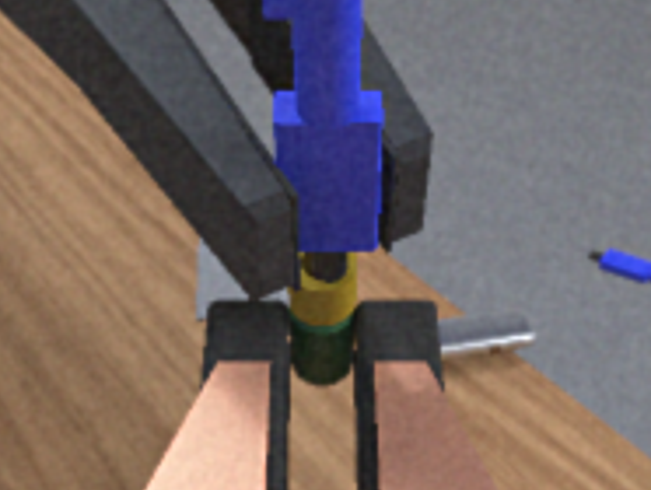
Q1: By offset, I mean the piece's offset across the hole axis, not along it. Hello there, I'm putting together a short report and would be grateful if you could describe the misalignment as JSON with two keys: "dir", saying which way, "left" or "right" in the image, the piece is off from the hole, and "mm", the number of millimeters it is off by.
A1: {"dir": "right", "mm": 0.9}
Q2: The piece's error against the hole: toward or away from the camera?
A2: Toward
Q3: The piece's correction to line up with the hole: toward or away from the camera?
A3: Away
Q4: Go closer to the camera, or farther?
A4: Farther.
